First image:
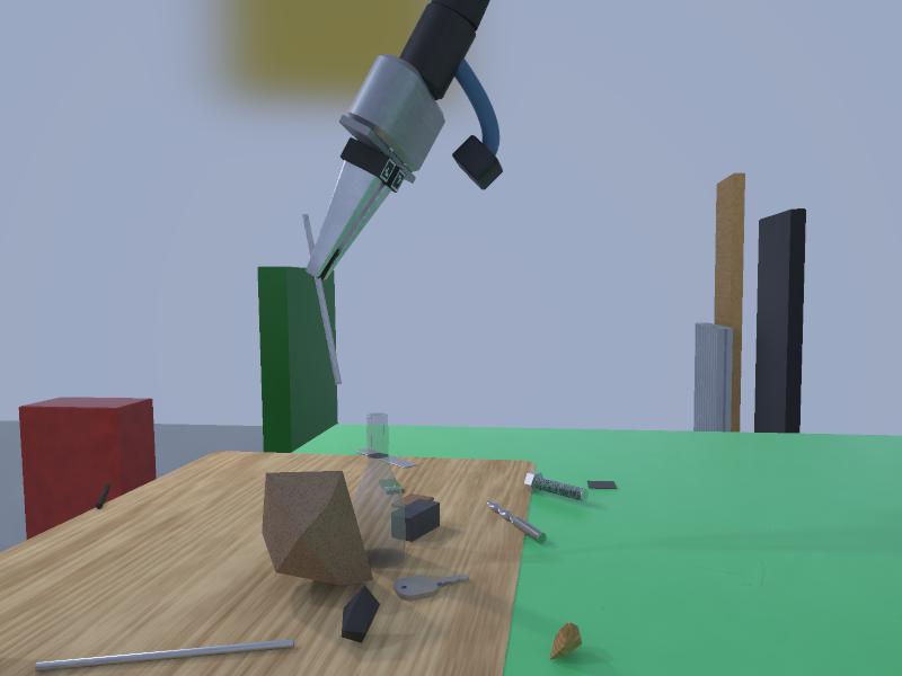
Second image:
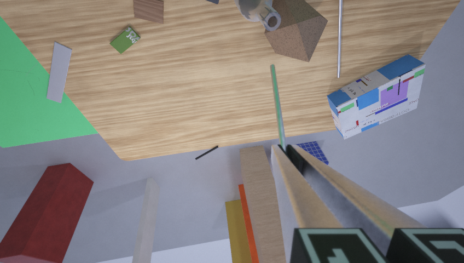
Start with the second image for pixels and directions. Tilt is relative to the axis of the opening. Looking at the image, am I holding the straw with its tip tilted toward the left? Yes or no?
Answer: No
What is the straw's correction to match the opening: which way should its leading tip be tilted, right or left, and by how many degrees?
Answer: Left, 8.5 degrees
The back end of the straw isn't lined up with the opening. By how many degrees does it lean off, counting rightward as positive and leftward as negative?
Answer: -8.5°
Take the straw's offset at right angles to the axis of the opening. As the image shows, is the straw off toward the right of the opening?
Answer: No
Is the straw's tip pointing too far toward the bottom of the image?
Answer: No
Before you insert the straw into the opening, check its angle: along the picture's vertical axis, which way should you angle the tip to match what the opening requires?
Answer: Down
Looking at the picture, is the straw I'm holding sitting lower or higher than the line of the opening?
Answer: lower
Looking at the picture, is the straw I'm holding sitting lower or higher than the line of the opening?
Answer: lower
